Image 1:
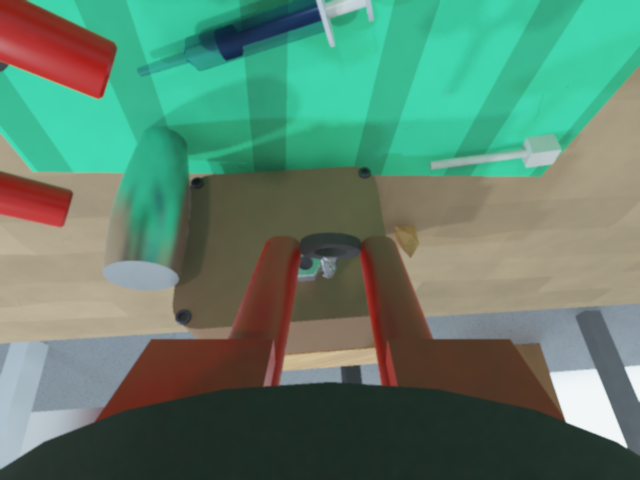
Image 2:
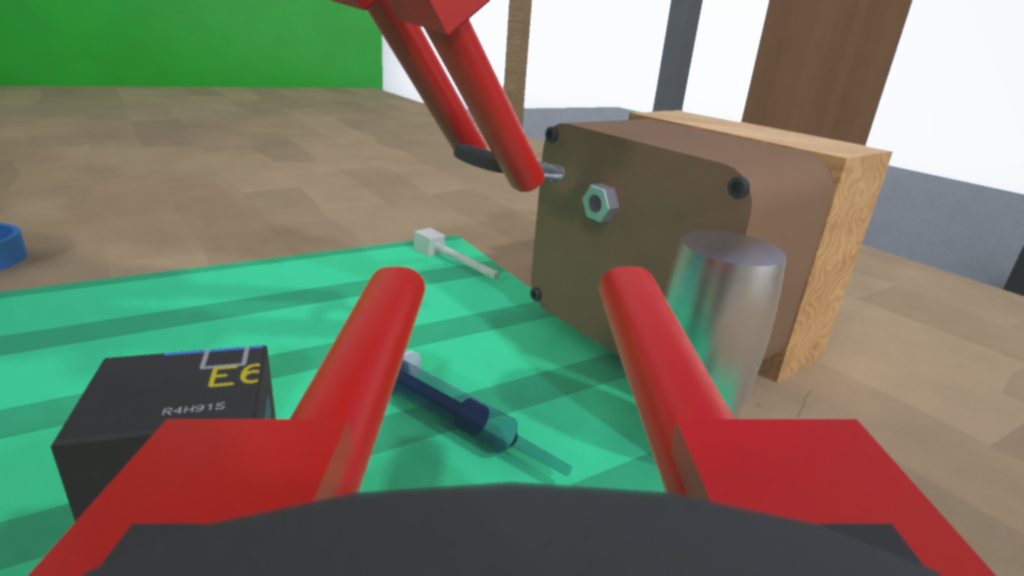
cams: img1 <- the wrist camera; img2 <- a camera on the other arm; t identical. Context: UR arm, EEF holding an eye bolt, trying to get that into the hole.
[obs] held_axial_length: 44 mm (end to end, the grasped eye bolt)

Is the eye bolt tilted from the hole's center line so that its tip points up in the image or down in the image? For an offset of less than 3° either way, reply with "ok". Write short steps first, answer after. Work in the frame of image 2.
Tip at [558, 174]
30 mm back along its center line: [494, 160]
If it were straight, that would be at [491, 181]
The difference has a component of 20.2 px up in the image
At about 3.07 px/mm, that's 20.2 / 3.07 = 6.6 mm
Its tail end leans asin(6.6 / 30) = 13° that way, so its tip points down in the image
=> down
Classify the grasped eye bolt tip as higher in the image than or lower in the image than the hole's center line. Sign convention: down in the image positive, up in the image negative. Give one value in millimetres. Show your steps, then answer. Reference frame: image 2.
Tip at [558, 174], hole at [594, 203]
Gap along the axis ≈ 10.9 mm
Pushed straight in, it lands at [580, 171]
Its miss has a component of 33.6 px up in the image
Scale that way ≈ 2.71 px/mm
Offset = 33.6 / 2.71 = 12.4 mm
=> -12.4
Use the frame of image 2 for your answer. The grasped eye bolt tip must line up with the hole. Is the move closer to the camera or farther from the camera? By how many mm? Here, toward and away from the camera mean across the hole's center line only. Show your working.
Image 2: tip at [558, 174], hole at [594, 203]
Image 1: tip at [328, 270], hole at [305, 262]
Let g be the gap along the axis, d the offset away from image 2's camera, and s the offset downward in image 2
s ≈ -12.4 mm
In image 2 it looks 11.3 mm out along the axis: 0.71 g + 0.7 d + 0.03 s = 11.3
In image 1 it looks 8.8 mm across the axis (right is positive): 0.96 d - 0.29 s = 8.8
Solving: g = 11.1 mm, d = 5.4 mm
=> closer, 5.4 mm
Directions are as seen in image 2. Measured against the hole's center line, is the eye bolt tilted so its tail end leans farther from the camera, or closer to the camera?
closer
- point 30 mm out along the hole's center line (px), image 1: [301, 226]
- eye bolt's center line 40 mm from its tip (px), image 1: [330, 242]
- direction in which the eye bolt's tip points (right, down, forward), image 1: [-0.02, 0.26, 0.96]
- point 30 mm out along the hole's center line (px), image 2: [532, 213]
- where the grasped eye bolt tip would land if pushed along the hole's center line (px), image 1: [328, 281]
